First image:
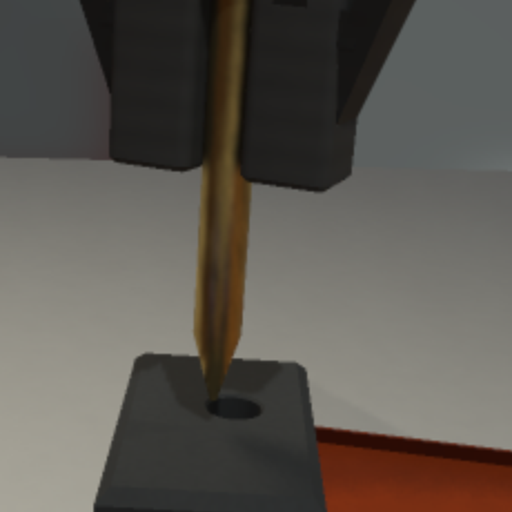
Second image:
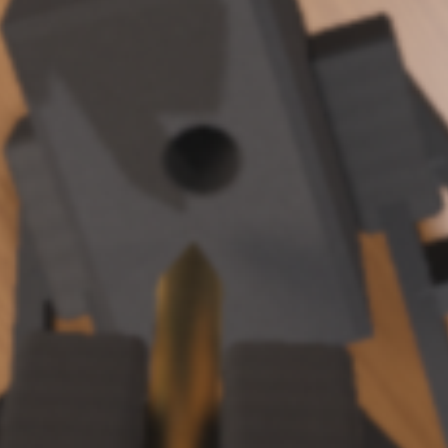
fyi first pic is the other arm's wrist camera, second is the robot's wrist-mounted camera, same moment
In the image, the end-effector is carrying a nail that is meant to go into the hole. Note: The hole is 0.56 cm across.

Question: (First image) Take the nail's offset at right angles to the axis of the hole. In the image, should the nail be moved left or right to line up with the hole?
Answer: Right

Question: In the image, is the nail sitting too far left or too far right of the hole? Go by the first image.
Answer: Left

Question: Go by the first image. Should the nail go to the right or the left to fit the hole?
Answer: It should go to the right.

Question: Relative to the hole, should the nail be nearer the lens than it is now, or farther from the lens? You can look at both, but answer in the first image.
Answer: Farther

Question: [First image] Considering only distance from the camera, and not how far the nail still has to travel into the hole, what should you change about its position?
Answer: Move it farther from the camera

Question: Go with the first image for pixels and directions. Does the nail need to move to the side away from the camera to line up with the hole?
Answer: Yes
